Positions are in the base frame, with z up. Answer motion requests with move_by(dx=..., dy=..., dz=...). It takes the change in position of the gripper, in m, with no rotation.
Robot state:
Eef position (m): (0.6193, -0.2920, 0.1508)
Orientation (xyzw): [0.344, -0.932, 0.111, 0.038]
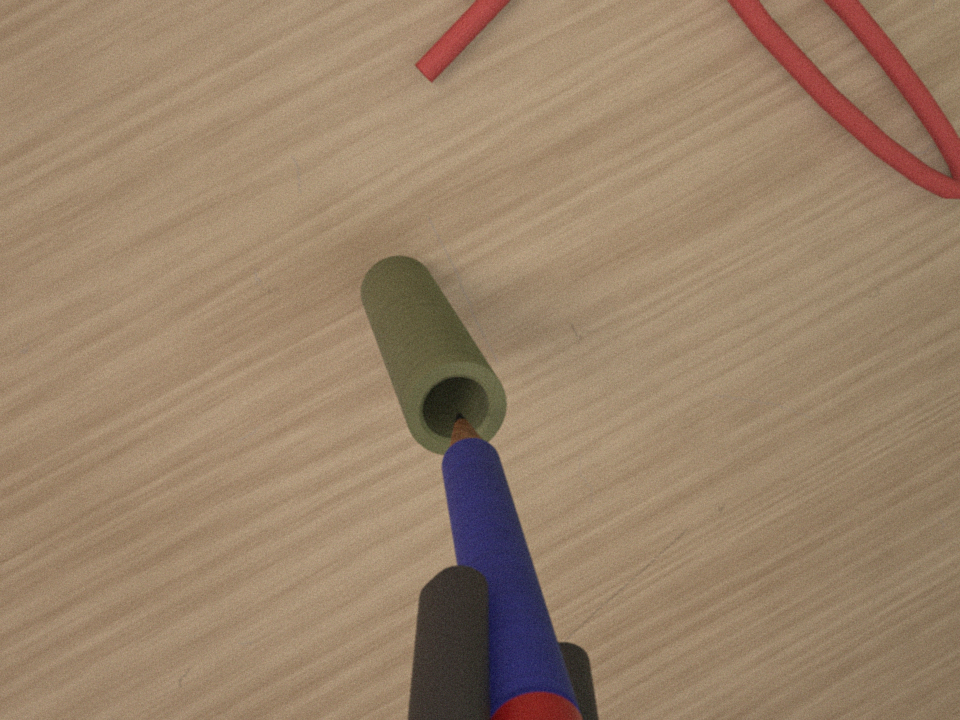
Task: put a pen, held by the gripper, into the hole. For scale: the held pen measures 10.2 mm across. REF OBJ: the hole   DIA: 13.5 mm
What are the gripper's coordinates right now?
(0.6193, -0.2920, 0.1508)

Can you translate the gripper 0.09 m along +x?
move_by(dx=0.0900, dy=0.0000, dz=0.0000)

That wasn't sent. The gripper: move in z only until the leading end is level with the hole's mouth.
move_by(dx=0.0000, dy=0.0000, dz=-0.0023)
